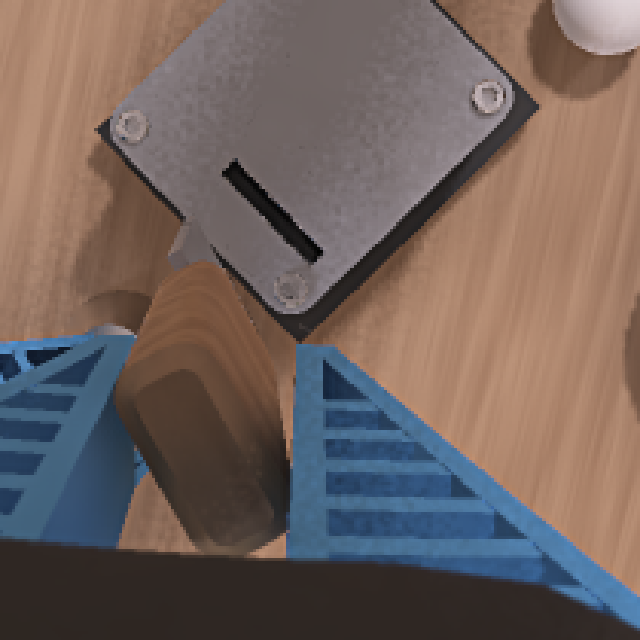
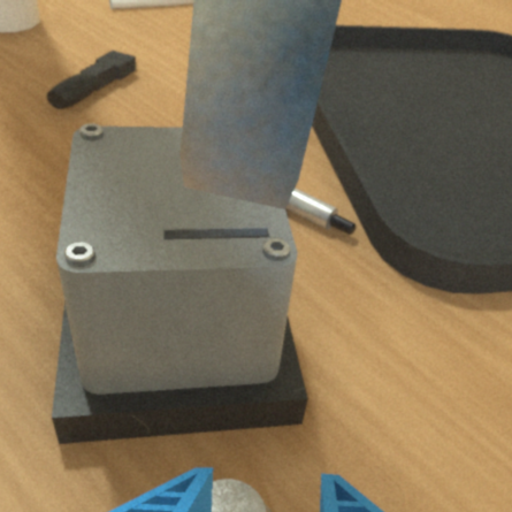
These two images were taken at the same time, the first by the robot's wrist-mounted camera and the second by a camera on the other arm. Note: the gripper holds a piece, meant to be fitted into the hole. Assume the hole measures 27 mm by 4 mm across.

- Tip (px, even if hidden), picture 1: (221, 272)
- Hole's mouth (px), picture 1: (272, 212)
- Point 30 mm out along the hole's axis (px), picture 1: (262, 217)
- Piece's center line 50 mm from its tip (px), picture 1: (218, 309)
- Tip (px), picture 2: (235, 197)
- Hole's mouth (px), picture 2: (217, 233)
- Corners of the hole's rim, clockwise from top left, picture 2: (163, 229), (267, 227), (270, 237), (164, 239)
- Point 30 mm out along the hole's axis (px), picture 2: (221, 125)
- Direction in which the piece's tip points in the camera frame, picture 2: [-0.19, 0.73, 0.66]
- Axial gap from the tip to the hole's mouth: 21 mm
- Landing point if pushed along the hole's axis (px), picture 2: (230, 268)
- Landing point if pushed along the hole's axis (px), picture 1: (231, 264)
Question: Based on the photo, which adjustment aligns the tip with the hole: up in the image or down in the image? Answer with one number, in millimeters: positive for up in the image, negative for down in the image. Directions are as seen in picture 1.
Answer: 11
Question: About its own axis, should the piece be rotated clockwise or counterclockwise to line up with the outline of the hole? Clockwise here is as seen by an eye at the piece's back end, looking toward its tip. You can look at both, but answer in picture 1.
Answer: Counterclockwise
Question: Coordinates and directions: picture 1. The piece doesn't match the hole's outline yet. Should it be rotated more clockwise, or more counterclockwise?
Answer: It should be rotated more counterclockwise.
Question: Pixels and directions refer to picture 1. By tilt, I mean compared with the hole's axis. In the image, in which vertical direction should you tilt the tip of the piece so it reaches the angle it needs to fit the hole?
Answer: Down
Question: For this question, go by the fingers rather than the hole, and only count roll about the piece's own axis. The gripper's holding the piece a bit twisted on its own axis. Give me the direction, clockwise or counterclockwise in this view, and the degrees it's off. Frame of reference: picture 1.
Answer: Counterclockwise, 31°
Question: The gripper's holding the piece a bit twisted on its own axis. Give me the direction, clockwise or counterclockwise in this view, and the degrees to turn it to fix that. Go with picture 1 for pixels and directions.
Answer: Clockwise, 31°
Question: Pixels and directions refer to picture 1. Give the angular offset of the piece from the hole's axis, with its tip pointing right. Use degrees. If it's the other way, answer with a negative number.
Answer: -5
